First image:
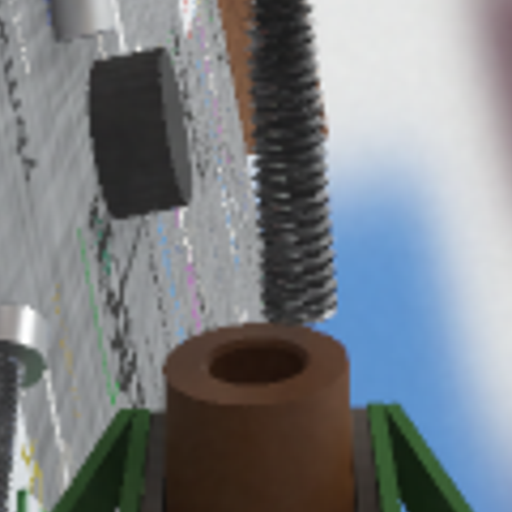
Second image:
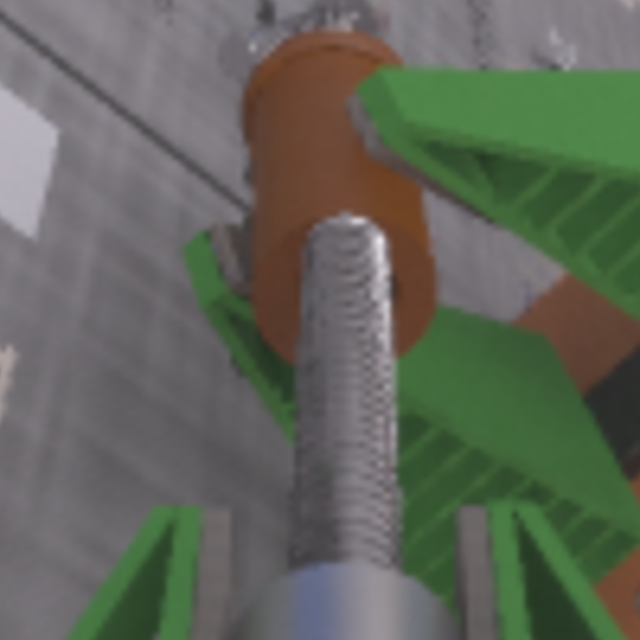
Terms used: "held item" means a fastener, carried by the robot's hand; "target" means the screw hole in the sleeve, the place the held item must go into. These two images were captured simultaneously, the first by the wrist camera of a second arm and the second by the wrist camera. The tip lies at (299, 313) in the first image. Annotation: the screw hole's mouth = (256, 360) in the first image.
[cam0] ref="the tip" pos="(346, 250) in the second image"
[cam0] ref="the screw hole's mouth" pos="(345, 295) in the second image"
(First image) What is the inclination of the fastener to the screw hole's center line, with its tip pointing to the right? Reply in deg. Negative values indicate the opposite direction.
2
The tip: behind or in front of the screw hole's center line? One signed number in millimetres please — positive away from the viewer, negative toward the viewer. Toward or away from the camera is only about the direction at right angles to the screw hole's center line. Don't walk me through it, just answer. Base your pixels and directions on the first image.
4.7
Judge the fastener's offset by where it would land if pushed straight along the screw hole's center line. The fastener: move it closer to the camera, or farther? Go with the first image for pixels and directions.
Closer
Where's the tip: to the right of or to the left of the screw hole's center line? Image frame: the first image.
Right
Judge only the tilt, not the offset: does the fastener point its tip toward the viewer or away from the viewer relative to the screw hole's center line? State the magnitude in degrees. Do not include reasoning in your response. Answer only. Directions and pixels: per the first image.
2° toward
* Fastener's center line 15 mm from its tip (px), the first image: (289, 156)
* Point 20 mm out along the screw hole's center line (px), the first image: (250, 142)
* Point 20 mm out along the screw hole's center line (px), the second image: (358, 453)
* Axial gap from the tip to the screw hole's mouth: 2.3 mm
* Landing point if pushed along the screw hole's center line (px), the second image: (344, 235)
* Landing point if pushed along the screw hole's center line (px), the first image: (300, 337)
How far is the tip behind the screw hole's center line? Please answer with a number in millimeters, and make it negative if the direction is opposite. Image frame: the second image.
-6.4
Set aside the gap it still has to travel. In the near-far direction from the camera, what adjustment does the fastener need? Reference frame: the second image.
Move it farther from the camera.
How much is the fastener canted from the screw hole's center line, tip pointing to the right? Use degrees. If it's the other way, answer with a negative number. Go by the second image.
3
